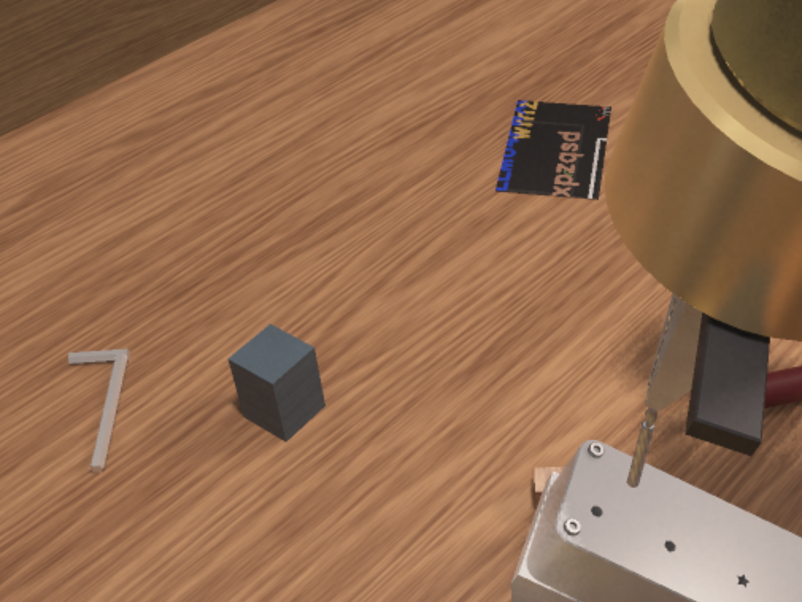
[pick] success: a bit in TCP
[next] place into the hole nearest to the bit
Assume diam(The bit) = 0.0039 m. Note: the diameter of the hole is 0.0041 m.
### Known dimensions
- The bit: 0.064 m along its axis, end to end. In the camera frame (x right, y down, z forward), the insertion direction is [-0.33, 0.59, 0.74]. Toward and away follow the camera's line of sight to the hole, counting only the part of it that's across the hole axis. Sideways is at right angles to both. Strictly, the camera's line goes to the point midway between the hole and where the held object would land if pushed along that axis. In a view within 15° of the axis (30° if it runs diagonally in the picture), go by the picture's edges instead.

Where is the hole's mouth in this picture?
(596,511)

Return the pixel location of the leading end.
(632,483)

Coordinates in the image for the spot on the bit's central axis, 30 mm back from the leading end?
(649,421)

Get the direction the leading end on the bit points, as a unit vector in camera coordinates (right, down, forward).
[-0.07, 0.68, 0.73]

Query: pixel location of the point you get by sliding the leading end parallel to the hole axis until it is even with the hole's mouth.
(600,521)

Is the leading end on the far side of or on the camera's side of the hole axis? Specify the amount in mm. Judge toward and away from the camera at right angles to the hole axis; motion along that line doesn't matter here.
camera's side, 2.1 mm

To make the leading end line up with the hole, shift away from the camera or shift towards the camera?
away

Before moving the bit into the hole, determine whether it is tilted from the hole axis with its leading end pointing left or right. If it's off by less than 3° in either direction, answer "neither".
right

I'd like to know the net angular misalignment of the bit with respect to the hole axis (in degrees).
15.6°
